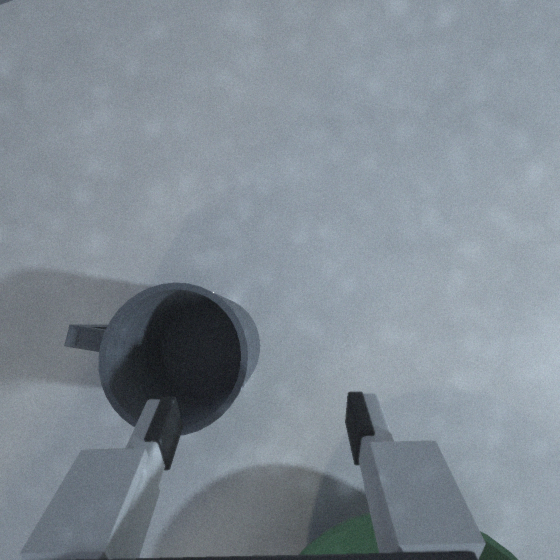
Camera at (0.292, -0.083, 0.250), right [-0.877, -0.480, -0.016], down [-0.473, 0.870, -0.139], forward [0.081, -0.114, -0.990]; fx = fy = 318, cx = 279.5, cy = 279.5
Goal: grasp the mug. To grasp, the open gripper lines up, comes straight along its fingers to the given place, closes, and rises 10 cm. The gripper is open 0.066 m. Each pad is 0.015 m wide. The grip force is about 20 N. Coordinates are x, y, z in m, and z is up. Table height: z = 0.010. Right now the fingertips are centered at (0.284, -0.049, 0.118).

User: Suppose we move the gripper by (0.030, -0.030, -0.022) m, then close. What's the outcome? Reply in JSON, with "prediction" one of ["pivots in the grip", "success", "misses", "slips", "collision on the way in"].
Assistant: {"prediction": "misses"}

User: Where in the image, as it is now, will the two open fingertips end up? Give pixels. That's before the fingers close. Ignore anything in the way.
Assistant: (173, 311) and (309, 307)

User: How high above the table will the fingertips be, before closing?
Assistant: 0.086 m

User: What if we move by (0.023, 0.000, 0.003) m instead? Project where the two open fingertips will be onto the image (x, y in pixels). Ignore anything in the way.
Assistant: (127, 384) and (295, 380)

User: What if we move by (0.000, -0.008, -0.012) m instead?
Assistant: (198, 387) and (349, 383)

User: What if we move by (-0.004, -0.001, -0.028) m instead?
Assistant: (206, 398) and (342, 394)

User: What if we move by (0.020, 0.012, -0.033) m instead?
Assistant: (154, 395) and (285, 391)

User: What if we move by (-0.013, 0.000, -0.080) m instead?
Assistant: (238, 388) and (341, 385)

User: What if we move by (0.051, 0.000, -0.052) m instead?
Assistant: (133, 342) and (248, 338)

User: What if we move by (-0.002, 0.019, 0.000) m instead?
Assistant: (158, 459) and (327, 455)

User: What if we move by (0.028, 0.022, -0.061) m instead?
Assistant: (153, 393) and (266, 390)
